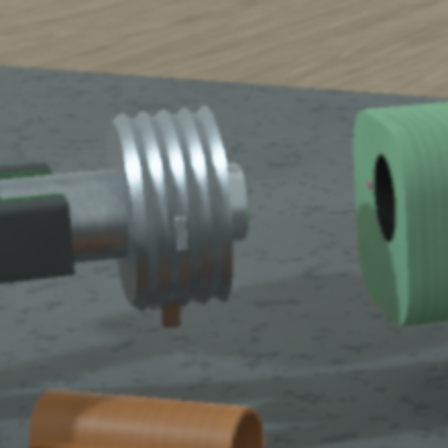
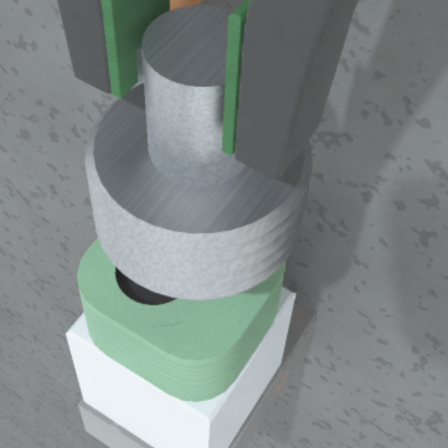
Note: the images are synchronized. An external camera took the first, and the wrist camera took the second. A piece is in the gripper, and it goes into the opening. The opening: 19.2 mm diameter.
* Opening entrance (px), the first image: (384, 198)
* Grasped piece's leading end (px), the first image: (240, 201)
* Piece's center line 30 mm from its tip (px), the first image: (102, 215)
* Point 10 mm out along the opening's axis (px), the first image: (339, 202)
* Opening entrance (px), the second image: (154, 270)
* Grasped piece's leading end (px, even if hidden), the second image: (198, 224)
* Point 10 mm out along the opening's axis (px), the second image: (153, 248)
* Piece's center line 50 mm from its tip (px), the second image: (201, 51)
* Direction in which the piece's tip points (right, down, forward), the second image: [-0.06, 0.62, 0.78]
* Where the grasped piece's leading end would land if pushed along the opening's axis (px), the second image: (197, 291)
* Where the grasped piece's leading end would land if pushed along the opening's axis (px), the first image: (370, 189)
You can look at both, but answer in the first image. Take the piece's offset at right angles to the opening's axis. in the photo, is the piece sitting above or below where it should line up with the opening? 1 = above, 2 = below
1
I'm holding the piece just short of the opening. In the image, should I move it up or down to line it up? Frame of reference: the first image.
down
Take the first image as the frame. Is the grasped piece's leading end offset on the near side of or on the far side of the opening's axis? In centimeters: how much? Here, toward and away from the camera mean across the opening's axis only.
Far side, 1.19 cm
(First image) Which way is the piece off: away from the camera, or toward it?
away
